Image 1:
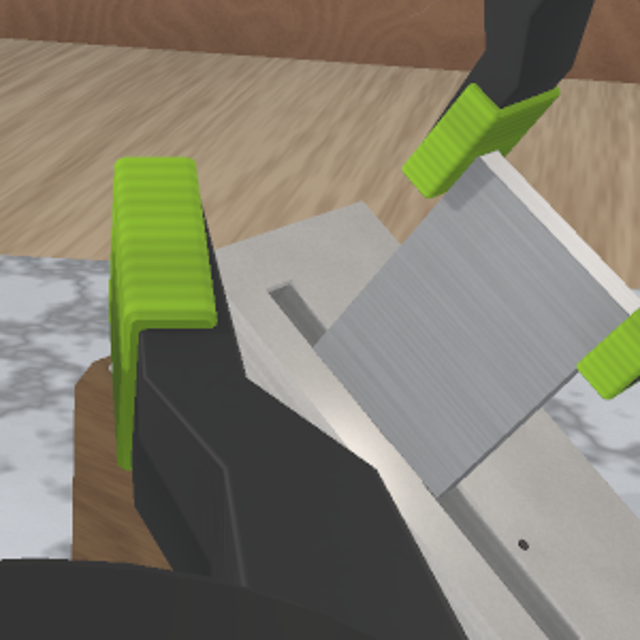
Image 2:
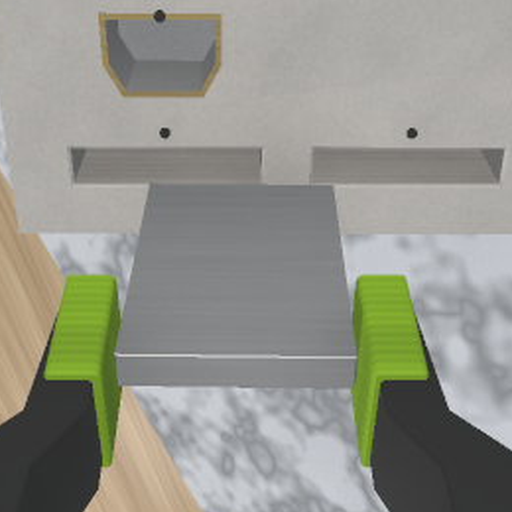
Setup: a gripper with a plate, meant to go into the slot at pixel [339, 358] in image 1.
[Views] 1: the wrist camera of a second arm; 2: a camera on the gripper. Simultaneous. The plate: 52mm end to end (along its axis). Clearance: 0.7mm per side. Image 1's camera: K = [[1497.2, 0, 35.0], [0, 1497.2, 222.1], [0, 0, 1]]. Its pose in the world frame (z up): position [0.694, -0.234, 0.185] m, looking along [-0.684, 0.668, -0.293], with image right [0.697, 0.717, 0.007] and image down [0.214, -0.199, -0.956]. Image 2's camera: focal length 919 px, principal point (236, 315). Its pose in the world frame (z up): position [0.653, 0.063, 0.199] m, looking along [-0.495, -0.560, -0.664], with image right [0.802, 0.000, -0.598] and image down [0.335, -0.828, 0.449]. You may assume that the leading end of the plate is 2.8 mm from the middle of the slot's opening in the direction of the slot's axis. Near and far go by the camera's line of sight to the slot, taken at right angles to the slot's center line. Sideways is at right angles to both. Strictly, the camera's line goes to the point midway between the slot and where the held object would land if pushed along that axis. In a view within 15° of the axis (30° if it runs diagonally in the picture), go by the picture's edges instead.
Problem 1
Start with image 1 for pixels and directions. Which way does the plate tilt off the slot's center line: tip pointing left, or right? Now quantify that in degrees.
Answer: right, 1 degree
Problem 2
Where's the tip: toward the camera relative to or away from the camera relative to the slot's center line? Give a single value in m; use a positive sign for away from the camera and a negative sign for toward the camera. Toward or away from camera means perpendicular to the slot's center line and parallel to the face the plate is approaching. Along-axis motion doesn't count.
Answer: -0.0077
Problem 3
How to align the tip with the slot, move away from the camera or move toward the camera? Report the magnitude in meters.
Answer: away, 0.0077 m
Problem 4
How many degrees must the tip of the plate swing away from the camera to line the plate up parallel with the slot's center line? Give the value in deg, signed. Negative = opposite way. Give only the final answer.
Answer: -1
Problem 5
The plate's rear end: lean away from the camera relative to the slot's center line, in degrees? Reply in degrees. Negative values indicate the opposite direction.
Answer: -1
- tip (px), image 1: (381, 417)
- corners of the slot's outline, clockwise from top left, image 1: (268, 290), (291, 282), (412, 428), (389, 440)
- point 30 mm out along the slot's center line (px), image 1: (433, 258)
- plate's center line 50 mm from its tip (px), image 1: (552, 239)
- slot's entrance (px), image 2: (166, 167)
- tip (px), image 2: (241, 197)
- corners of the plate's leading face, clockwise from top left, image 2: (149, 183), (333, 184), (331, 212), (151, 210)
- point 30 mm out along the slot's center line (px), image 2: (154, 246)
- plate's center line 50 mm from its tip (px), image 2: (235, 362)
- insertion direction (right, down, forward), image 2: [0.00, -0.56, 0.83]
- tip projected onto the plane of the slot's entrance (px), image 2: (241, 191)
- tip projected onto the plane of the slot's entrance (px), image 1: (372, 425)
